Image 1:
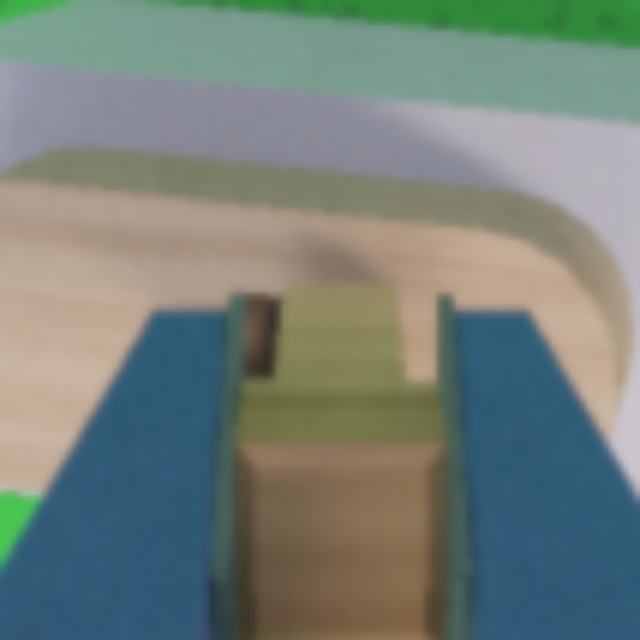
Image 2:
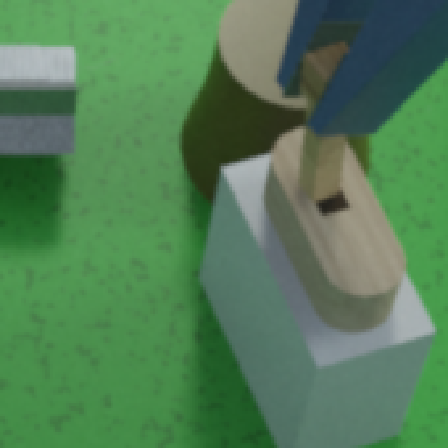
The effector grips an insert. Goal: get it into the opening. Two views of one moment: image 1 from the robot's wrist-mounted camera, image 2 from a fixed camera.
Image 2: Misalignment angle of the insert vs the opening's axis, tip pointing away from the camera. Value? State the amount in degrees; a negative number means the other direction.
-8
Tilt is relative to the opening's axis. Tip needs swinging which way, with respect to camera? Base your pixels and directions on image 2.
Away from the camera.
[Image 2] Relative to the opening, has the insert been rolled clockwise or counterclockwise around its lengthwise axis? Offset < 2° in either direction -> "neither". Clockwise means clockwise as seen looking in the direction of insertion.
counterclockwise
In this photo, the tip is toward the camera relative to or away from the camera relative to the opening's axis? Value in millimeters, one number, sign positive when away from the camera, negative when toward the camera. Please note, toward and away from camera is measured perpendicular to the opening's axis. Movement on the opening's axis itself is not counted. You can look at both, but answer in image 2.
1.8
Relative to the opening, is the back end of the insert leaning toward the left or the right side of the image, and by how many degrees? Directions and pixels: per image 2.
Toward the left side, 5 degrees
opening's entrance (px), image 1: (288,357)
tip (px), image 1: (340,340)
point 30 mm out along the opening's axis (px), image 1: (184,475)
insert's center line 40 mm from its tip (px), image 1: (340,528)
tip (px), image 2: (318,187)
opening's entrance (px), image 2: (330,199)
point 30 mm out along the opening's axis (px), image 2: (349,129)
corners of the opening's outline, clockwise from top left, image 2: (308,190), (338,182), (351,208), (321,216)
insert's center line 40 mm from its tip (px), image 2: (333,70)
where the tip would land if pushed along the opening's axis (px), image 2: (317,189)
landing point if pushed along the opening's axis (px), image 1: (343,337)
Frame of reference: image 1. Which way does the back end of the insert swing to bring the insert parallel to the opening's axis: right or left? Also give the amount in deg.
left, 10°
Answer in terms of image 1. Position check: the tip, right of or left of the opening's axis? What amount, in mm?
right, 3.5 mm
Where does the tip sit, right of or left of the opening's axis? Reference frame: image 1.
right
